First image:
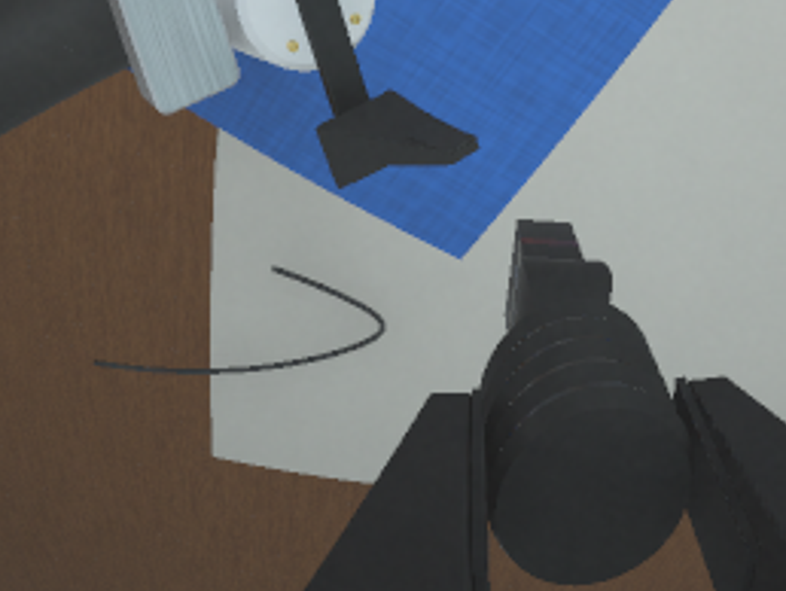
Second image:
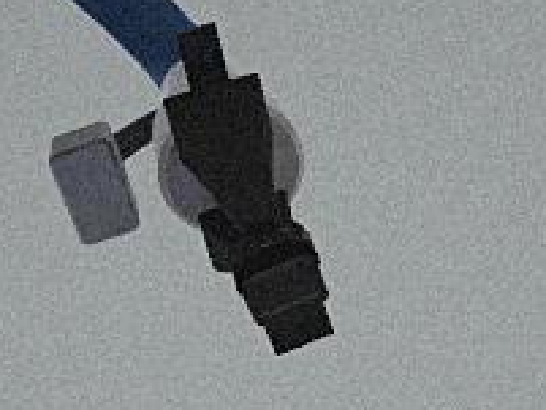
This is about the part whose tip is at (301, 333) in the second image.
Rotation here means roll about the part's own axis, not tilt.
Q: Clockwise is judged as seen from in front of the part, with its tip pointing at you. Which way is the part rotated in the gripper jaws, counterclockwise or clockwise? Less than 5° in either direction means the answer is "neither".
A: Counterclockwise
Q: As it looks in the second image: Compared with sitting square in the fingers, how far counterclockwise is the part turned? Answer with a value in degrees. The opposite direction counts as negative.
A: 7.3
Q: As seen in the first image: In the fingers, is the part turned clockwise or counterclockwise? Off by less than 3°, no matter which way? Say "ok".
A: Clockwise
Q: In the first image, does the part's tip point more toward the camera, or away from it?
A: Away
